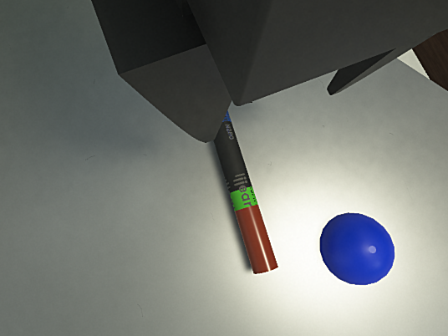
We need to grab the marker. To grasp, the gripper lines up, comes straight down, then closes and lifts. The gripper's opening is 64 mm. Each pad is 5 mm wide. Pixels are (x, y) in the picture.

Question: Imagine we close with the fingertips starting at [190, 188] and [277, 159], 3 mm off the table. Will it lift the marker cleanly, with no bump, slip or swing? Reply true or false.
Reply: true
